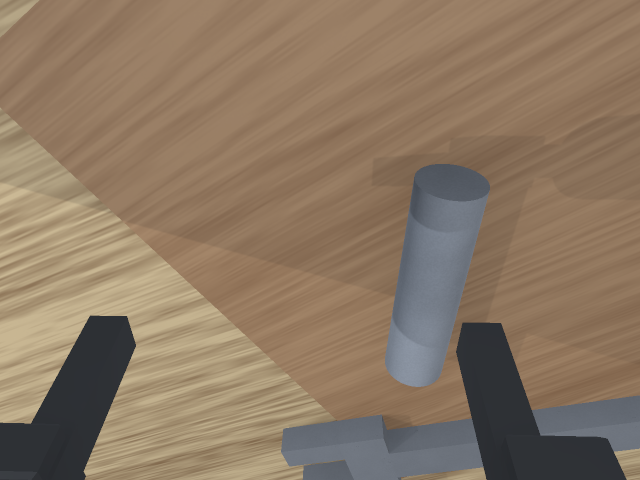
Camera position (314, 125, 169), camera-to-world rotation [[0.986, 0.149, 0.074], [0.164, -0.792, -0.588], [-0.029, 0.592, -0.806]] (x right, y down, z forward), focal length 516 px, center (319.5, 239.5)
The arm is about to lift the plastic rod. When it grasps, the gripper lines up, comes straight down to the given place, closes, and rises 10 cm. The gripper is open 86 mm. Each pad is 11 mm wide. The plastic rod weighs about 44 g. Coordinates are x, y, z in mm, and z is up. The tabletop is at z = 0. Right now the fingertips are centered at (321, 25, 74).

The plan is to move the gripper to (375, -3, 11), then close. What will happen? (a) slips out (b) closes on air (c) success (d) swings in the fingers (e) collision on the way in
c

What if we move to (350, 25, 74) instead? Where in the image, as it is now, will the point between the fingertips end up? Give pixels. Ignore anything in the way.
(400, 347)

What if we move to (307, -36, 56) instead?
(235, 406)
